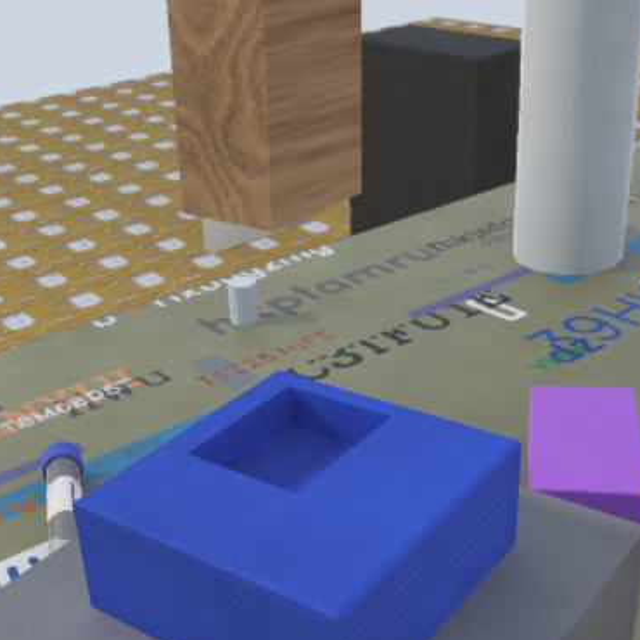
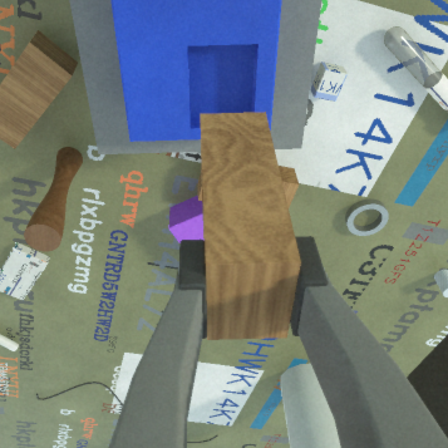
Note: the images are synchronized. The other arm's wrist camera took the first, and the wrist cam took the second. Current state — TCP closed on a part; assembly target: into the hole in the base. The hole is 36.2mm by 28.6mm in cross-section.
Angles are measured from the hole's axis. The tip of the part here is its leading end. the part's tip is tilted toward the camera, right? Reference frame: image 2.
yes
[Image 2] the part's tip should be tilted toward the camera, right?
no
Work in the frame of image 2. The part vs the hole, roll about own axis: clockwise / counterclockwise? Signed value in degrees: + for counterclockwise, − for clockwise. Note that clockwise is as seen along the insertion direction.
0
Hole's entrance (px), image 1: [291, 434]
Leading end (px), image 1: [274, 203]
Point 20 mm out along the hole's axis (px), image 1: [286, 352]
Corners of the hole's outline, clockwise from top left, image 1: [186, 453], [288, 385], [391, 416], [294, 493]
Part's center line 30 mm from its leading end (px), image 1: [268, 41]
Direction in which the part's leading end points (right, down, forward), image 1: [0.03, 0.89, 0.46]
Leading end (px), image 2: [231, 151]
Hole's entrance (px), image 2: [222, 88]
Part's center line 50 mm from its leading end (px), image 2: [243, 251]
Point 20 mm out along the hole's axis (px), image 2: [225, 109]
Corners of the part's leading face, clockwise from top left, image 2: [200, 113], [265, 111], [259, 184], [201, 185]
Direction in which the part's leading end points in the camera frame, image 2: [-0.02, -0.71, 0.71]
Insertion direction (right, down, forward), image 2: [-0.02, -0.68, 0.74]
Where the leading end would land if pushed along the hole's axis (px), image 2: [223, 88]
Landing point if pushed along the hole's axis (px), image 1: [288, 434]
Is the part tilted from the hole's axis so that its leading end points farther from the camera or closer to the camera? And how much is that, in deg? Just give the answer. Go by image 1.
Closer, 2°
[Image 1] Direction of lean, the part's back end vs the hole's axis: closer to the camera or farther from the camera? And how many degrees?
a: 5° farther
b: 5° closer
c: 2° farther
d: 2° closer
c
